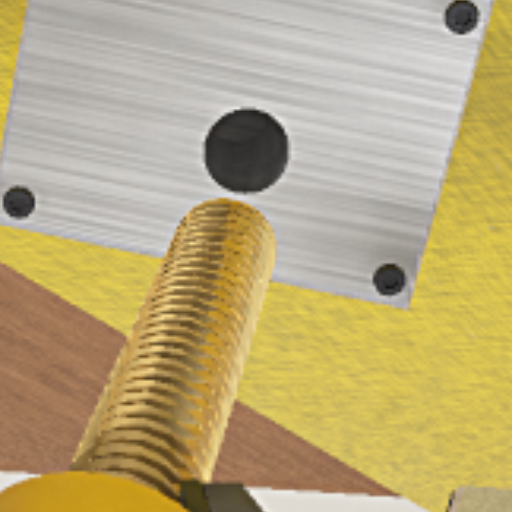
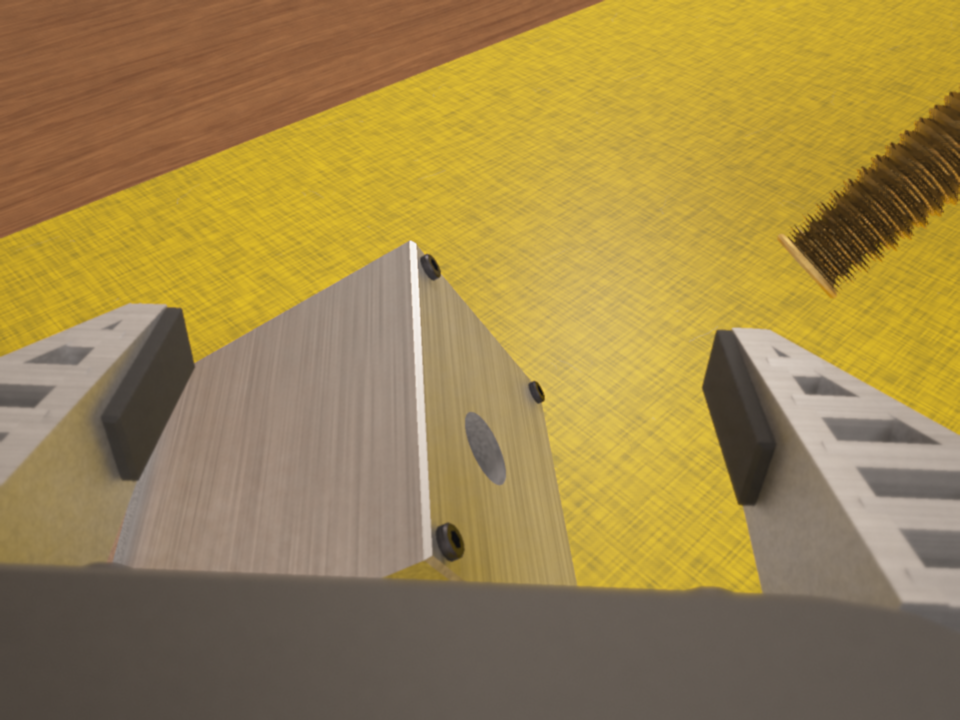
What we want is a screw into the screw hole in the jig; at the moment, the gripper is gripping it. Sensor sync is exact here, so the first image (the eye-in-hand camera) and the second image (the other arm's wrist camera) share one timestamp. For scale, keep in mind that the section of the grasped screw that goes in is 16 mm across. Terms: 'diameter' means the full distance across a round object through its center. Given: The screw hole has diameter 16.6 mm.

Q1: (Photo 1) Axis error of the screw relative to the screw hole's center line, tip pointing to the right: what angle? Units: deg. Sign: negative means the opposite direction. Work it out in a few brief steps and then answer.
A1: Tip at (226, 244)
50 mm back along its center line: (164, 410)
If it were straight, that would be at (235, 339)
The difference has a component of 69.6 px to the left
At about 8.21 px/mm, that's 69.6 / 8.21 = 8.5 mm
Its back end leans asin(8.5 / 50) = 10° that way, so its tip points to the right
Final answer: 10

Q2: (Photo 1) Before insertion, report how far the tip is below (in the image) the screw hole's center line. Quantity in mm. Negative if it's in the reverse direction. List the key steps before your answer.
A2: Tip at (226, 244), screw hole at (246, 151)
Gap along the axis ≈ 70.8 mm
Pushed straight in, it lands at (217, 160)
Its miss has a component of 9.0 px toward the bottom of the picture
Scale that way ≈ 5.16 px/mm
Offset = 9.0 / 5.16 = 1.7 mm
Final answer: 1.7

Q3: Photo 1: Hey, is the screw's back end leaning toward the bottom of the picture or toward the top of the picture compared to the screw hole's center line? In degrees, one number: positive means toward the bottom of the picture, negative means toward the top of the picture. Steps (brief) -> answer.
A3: Tip at (226, 244)
50 mm back along its center line: (164, 410)
If it were straight, that would be at (235, 339)
The difference has a component of 76.4 px toward the bottom of the picture
At about 7.75 px/mm, that's 76.4 / 7.75 = 9.9 mm
Its back end leans asin(9.9 / 50) = 11° that way, so its tip points toward the top of the picture
Final answer: 11
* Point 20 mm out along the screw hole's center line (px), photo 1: (250, 170)
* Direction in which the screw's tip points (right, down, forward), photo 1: [0.22, -0.50, 0.83]
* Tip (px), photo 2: (803, 268)
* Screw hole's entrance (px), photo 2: (485, 448)
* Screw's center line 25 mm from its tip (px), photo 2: (923, 172)
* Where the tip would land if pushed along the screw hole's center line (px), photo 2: (476, 422)

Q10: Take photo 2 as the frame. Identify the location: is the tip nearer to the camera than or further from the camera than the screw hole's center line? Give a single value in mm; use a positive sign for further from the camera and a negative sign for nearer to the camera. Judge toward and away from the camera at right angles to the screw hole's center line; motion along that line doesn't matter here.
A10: 1.5

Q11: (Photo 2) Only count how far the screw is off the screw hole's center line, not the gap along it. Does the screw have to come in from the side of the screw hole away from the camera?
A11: Yes
